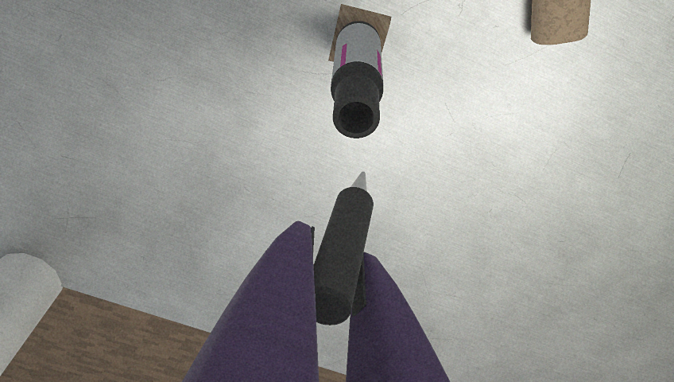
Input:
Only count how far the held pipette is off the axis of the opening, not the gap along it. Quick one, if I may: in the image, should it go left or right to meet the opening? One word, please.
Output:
left

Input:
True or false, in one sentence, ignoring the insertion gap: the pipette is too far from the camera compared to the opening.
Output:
True, it is too far from the camera.

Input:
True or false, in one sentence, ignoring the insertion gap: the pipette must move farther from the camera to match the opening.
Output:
False, it must not move farther from the camera.

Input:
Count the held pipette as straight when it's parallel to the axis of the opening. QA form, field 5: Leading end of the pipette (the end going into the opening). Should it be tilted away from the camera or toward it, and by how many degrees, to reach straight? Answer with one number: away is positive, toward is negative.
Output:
-7°

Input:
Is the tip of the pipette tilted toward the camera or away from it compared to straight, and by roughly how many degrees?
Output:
Away from the camera, 7°

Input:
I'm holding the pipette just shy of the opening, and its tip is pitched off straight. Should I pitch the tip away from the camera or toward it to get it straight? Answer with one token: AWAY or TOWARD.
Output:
TOWARD

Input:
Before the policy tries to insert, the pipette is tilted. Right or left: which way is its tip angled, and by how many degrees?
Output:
Right, 7 degrees

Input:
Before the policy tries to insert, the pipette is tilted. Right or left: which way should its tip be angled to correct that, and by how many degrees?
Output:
Left, 7 degrees

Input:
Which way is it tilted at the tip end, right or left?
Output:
right
